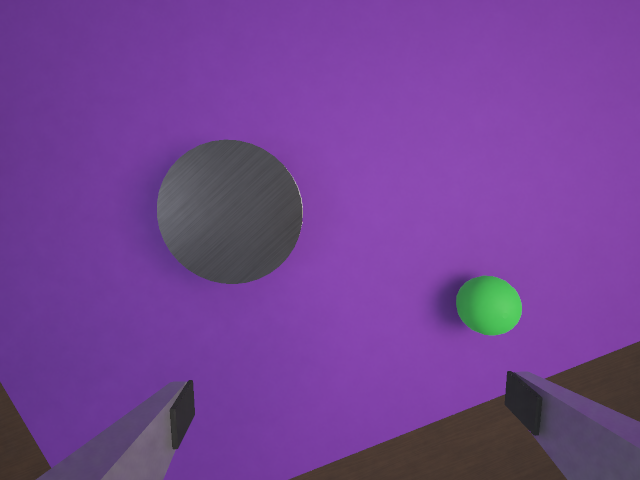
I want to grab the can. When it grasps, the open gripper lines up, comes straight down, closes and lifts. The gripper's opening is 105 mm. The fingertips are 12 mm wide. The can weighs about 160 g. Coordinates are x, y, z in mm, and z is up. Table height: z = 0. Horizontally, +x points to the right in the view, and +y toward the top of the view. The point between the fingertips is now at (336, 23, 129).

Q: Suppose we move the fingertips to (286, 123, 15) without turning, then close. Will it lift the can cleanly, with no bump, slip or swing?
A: No

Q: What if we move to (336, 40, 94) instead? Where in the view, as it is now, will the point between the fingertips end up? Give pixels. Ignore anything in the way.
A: (341, 308)
